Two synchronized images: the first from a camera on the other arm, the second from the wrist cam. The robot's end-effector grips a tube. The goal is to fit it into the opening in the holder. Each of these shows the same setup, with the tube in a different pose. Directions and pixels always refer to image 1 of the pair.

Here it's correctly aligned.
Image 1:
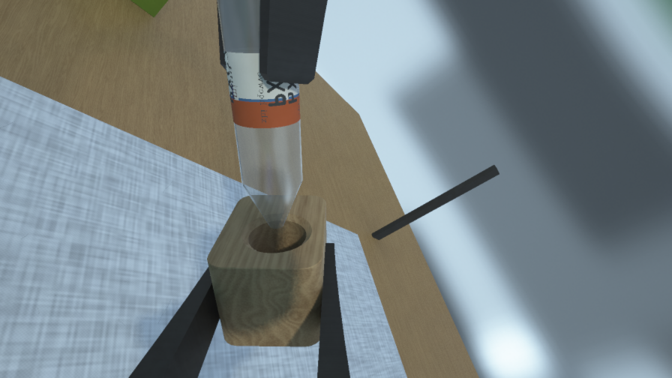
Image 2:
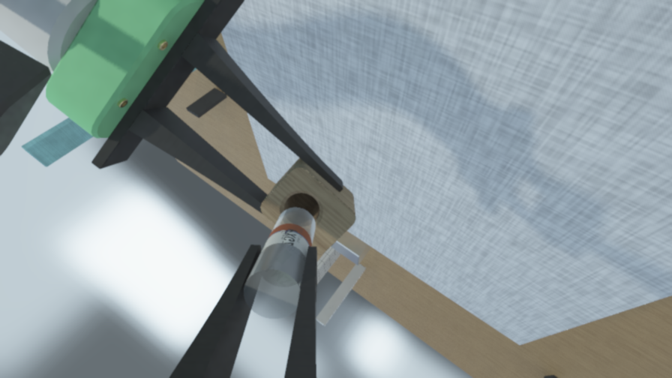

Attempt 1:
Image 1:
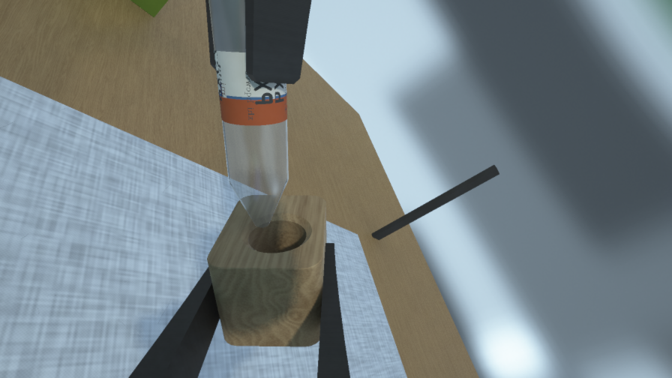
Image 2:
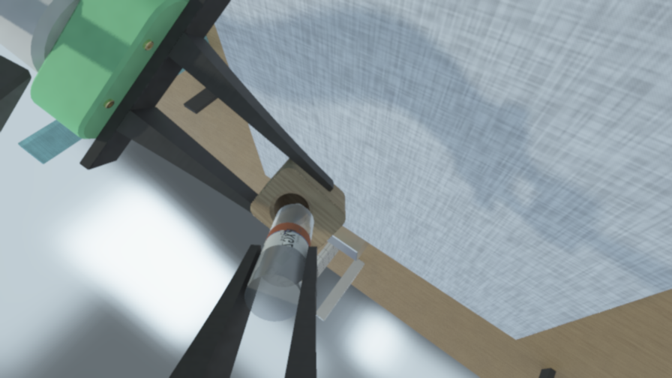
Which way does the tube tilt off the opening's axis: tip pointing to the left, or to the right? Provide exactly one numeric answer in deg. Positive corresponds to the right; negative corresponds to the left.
-2

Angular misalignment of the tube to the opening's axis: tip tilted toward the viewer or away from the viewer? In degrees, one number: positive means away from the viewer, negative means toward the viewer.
-2
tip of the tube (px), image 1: [262, 224]
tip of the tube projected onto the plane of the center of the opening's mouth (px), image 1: [262, 229]

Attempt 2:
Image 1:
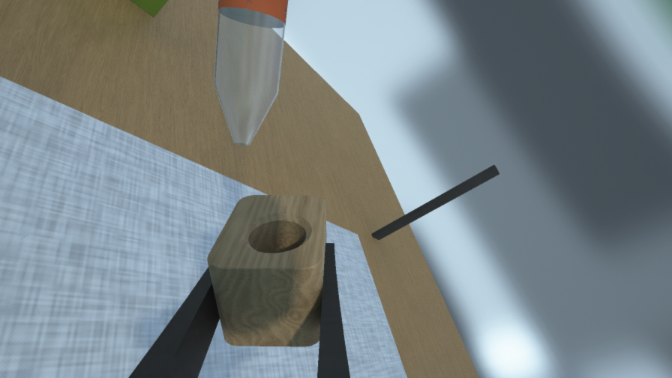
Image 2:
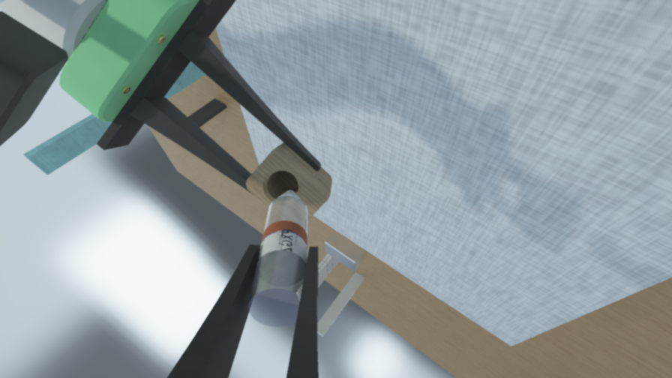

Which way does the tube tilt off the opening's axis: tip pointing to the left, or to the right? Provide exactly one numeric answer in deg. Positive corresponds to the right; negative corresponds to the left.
-11

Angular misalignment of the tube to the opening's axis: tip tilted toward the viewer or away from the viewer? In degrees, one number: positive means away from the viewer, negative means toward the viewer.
-12
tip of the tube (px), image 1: [241, 144]
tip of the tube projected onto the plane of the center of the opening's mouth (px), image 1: [252, 223]
